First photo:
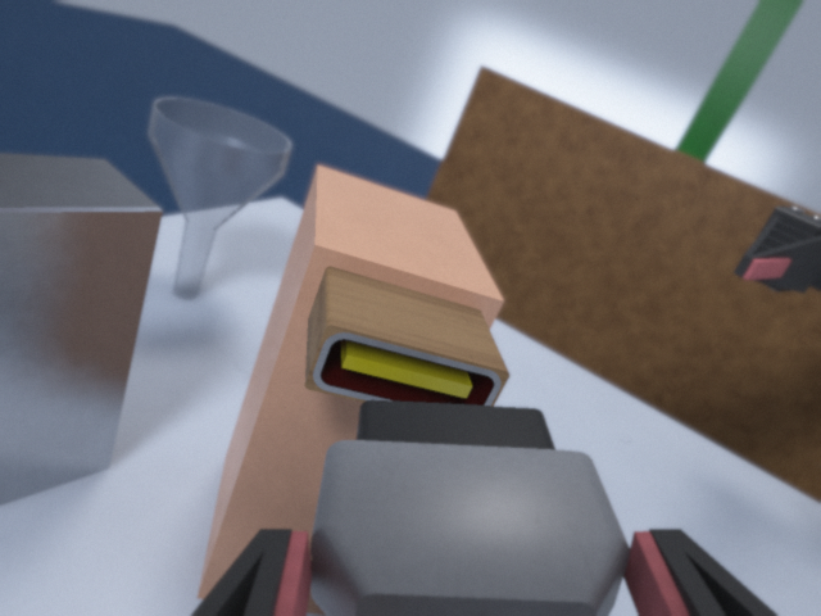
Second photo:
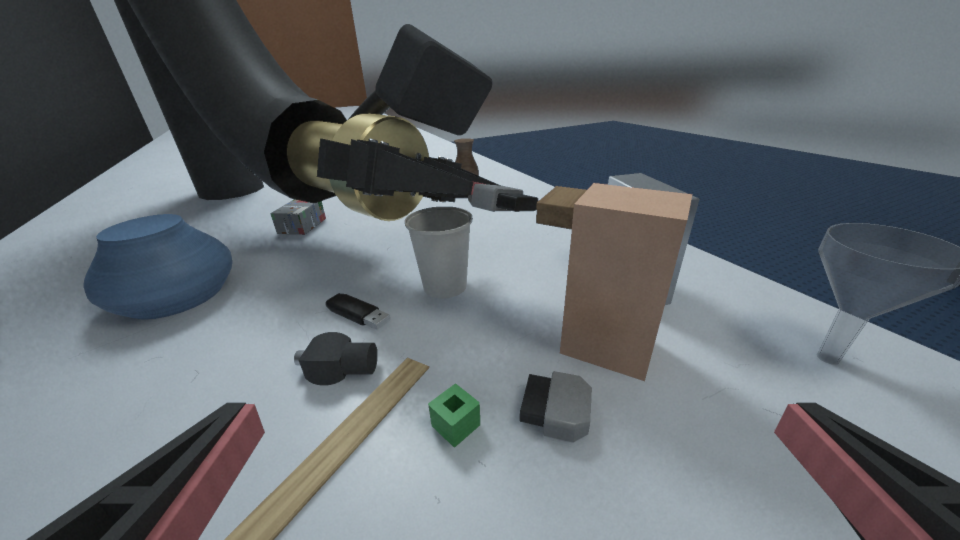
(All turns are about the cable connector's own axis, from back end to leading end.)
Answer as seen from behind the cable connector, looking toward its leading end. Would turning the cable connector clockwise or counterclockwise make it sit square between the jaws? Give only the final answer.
Counterclockwise
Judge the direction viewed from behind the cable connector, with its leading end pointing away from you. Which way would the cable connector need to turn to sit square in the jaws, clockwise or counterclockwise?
Counterclockwise
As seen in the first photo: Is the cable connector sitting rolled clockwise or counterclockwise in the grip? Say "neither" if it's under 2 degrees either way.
Clockwise
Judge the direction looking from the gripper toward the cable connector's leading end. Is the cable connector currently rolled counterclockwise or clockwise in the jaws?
Clockwise
